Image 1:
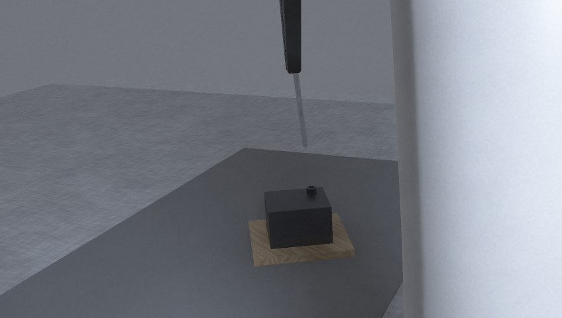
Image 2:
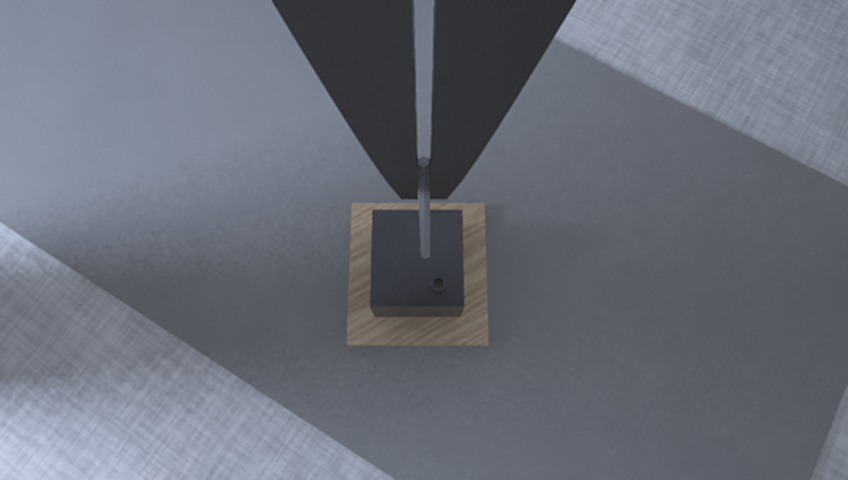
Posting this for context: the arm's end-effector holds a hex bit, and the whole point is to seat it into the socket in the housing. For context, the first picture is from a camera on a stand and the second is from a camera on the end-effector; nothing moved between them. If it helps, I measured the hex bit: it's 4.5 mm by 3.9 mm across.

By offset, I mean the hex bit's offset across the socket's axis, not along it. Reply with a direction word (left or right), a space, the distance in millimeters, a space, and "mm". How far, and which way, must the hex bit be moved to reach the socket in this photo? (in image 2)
right 6.6 mm
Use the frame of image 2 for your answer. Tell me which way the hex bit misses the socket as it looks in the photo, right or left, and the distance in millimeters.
Left, 6.6 millimeters
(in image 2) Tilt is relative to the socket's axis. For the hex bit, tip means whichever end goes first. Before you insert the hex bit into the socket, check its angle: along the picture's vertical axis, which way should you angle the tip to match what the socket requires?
Up
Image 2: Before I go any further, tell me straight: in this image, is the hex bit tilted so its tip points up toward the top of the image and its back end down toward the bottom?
No
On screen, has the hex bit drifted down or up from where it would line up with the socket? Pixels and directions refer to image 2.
Up
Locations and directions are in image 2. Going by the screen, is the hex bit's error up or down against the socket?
The error is up on the screen.
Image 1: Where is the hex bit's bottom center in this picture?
(305, 146)
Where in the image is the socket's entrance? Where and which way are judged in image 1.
(311, 187)
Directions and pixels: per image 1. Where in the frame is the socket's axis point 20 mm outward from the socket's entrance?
(310, 165)
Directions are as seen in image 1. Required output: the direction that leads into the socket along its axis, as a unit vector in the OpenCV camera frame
[0.06, 0.95, 0.31]
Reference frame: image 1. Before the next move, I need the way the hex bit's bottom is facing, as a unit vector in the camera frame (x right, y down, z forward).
[0.14, 0.94, 0.32]
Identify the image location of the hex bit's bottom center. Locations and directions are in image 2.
(425, 254)
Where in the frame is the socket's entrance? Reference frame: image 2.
(438, 282)
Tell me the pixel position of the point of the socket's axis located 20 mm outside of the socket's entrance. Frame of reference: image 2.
(439, 273)
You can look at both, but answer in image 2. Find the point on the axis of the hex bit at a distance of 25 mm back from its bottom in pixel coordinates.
(425, 233)
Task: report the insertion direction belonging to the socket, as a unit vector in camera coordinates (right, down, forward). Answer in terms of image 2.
[0.00, 0.27, 0.96]
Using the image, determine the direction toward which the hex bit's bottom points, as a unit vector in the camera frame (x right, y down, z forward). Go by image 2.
[0.01, 0.35, 0.94]
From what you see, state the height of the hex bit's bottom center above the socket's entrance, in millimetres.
39.5
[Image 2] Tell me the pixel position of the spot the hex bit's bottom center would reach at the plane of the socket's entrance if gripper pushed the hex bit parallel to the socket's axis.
(425, 274)
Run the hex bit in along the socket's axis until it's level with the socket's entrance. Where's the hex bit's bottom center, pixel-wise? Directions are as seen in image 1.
(307, 190)
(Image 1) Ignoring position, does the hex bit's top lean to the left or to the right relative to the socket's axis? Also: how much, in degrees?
4.7° left
